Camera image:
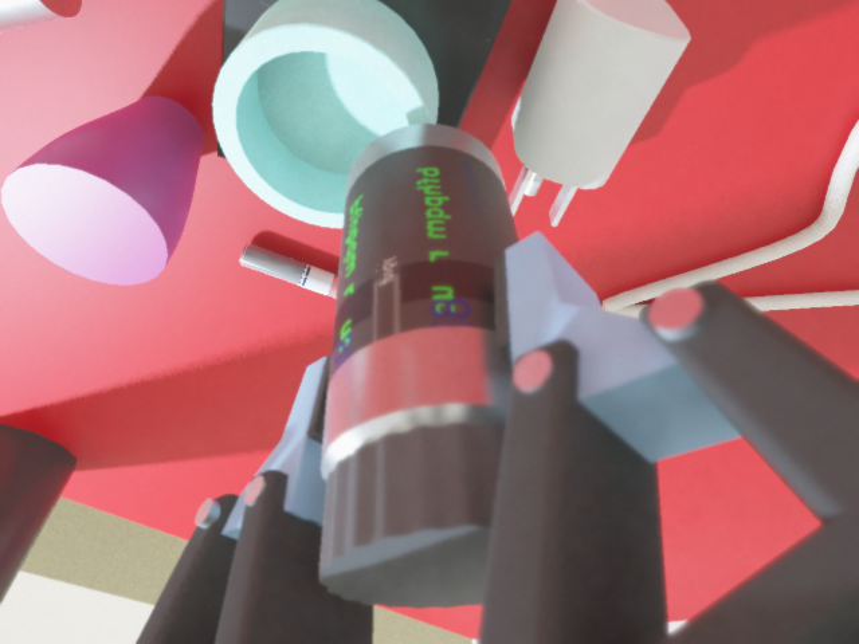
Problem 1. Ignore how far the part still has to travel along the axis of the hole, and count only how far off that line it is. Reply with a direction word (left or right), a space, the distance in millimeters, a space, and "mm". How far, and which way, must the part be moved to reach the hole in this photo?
left 24.2 mm
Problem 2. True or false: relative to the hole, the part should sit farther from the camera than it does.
False
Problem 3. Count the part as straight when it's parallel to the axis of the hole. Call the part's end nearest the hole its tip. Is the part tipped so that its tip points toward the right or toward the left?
Its tip points toward the left.
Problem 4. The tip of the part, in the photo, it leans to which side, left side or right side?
left
